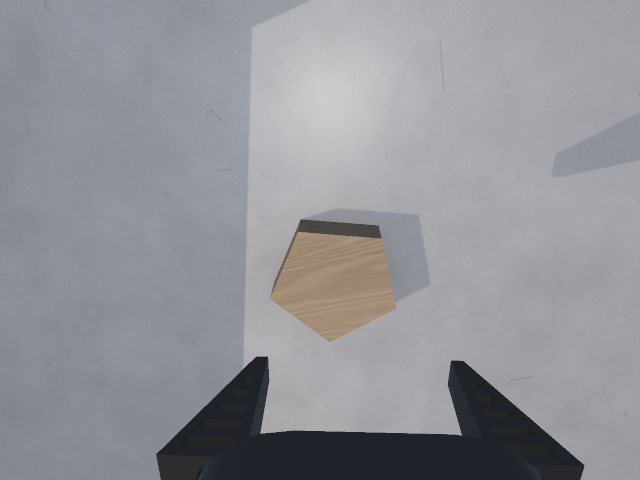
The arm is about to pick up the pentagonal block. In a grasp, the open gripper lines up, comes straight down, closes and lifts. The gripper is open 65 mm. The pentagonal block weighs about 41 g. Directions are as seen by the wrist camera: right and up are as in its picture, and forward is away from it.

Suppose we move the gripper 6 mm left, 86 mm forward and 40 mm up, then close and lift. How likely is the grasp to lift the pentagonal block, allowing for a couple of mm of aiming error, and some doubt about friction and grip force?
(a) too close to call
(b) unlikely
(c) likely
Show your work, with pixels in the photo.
Open fingertips: [275, 253] and [395, 254]
Their height above the table: 22 mm
Way in: clear.
Between the pads: nothing. They close 3 mm short of it.
Answer: b
